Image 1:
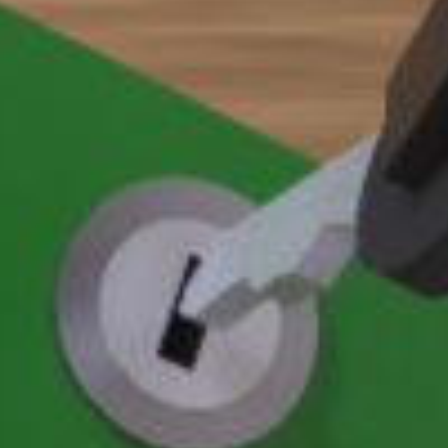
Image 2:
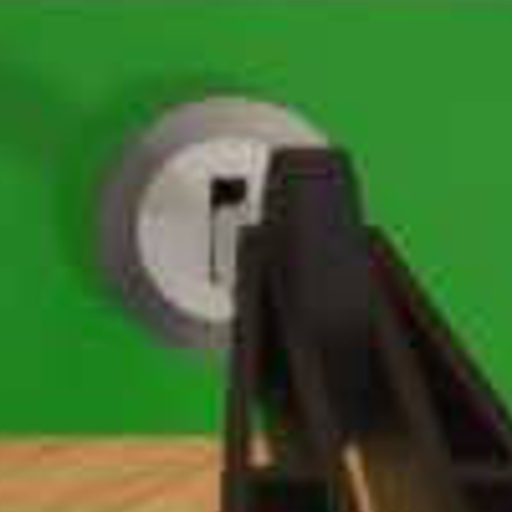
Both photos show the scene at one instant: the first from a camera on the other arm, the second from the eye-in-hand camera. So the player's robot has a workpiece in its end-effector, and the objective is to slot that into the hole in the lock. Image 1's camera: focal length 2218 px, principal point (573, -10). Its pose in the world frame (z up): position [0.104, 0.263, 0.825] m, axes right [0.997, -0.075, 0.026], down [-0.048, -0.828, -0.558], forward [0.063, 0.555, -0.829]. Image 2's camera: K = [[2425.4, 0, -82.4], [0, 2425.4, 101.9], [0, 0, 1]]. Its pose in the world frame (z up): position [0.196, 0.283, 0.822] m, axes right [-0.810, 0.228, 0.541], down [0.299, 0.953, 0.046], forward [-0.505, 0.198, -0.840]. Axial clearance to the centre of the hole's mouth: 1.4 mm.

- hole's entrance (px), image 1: (191, 312)
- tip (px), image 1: (200, 305)
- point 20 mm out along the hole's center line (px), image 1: (321, 230)
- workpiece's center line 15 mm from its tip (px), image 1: (296, 245)
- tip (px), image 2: (231, 233)
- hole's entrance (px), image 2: (228, 230)
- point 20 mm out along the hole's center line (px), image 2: (266, 261)
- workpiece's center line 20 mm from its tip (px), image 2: (269, 264)
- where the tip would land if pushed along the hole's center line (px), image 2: (228, 231)
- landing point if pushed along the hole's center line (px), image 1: (191, 310)
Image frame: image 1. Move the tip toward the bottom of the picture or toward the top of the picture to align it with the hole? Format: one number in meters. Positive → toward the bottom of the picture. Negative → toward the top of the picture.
0.0001
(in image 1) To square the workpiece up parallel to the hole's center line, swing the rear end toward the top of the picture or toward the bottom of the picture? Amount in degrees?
0°
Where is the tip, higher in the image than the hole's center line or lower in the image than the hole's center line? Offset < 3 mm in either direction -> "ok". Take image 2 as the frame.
ok
